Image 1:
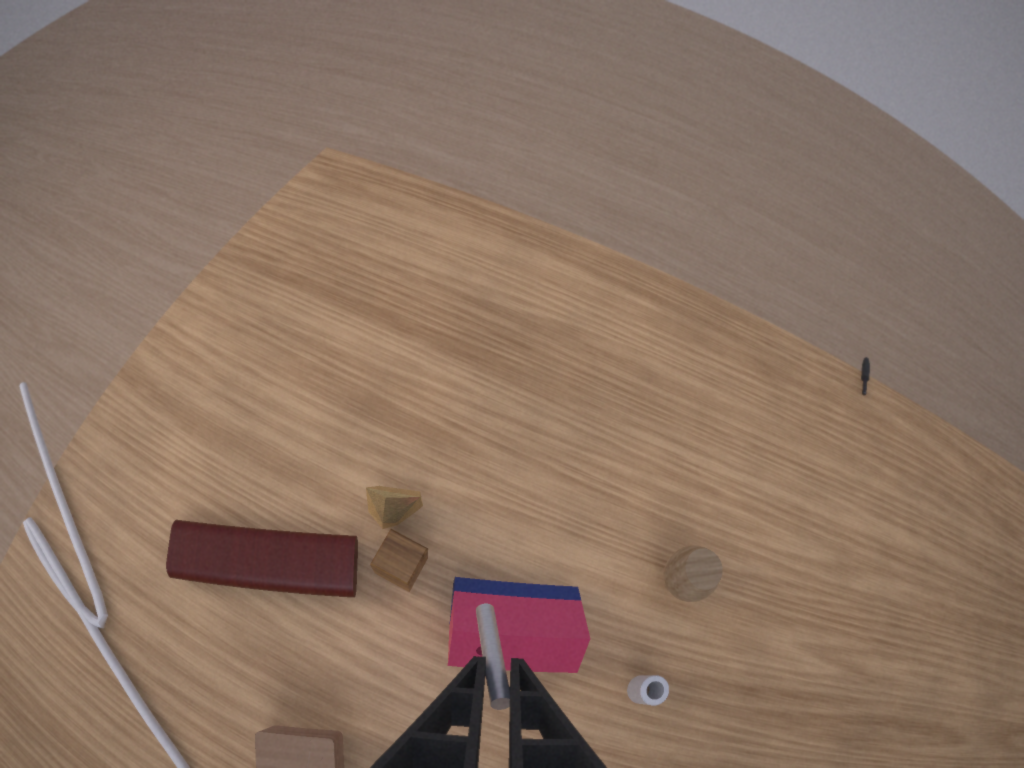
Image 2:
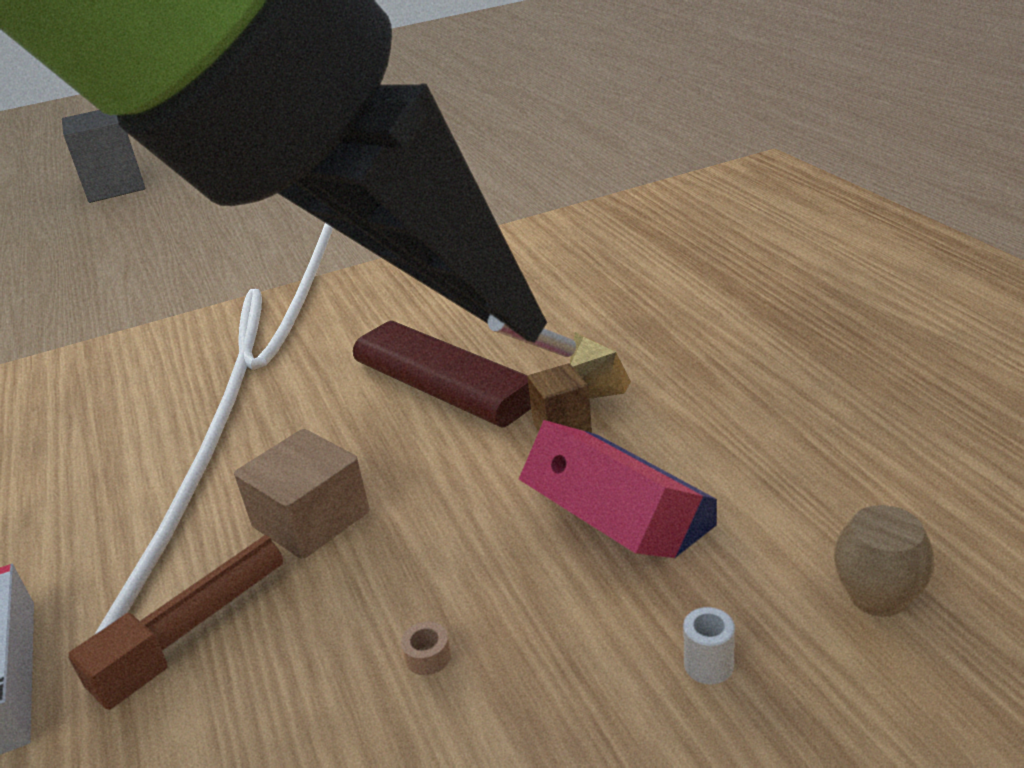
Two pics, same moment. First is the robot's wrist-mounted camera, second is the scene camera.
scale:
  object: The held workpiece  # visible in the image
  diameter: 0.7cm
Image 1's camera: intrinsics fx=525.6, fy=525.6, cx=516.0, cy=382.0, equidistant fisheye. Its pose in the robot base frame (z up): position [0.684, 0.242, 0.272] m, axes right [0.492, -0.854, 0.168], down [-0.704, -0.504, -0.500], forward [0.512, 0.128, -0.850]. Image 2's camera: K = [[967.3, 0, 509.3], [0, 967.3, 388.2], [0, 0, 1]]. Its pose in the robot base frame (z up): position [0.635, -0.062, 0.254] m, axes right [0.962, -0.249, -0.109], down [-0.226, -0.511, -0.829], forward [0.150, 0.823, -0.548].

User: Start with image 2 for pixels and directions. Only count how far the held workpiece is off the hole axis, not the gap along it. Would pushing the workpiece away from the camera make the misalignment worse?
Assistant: No
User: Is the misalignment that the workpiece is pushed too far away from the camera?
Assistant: No
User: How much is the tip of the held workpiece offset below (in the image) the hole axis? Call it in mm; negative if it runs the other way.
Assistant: -42.6
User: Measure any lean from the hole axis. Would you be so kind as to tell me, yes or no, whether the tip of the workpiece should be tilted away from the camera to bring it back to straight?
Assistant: No
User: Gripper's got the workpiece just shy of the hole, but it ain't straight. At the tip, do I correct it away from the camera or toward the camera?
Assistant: Toward
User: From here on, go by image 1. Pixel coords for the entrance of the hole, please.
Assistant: (484, 650)
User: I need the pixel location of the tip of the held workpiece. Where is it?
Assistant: (485, 610)
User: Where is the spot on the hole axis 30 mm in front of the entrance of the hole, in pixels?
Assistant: (485, 703)
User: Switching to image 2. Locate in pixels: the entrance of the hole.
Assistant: (558, 464)
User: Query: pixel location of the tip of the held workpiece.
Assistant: (568, 347)
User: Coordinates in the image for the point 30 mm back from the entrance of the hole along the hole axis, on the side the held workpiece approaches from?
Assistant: (507, 452)
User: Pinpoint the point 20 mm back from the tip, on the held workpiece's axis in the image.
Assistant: (537, 336)
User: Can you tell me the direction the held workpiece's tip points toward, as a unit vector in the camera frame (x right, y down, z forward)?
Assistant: [0.58, 0.17, 0.80]
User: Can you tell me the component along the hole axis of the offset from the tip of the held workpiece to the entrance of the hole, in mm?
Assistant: 15.7
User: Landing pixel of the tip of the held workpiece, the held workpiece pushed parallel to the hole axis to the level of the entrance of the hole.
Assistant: (592, 357)
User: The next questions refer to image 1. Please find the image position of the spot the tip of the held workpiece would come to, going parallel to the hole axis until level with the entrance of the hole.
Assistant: (484, 583)
